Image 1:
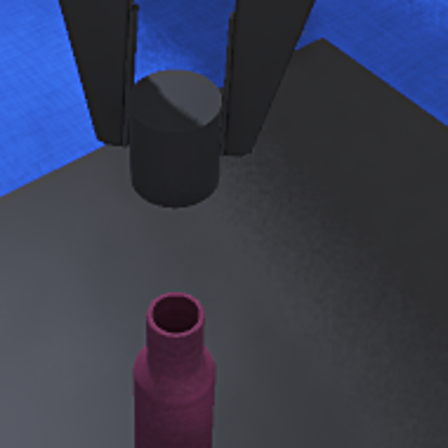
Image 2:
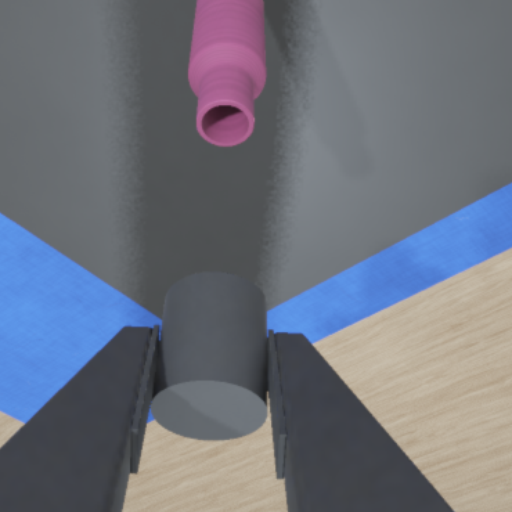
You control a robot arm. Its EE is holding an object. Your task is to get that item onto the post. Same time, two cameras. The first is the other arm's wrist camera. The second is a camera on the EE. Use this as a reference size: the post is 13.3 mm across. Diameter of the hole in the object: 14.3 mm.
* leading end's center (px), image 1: [175, 176]
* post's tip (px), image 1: [175, 314]
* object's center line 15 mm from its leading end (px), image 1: [174, 121]
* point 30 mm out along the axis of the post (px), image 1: [177, 222]
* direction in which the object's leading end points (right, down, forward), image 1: [0.00, 0.79, 0.62]
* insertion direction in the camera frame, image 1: [-0.02, 0.80, 0.60]
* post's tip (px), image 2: [225, 124]
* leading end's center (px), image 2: [216, 303]
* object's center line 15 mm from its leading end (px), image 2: [211, 380]
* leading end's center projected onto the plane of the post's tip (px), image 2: [223, 138]
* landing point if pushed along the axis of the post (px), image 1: [172, 328]
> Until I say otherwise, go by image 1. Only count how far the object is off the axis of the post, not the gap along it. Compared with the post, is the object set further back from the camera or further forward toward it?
Further forward
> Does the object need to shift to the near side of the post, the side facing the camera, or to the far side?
far
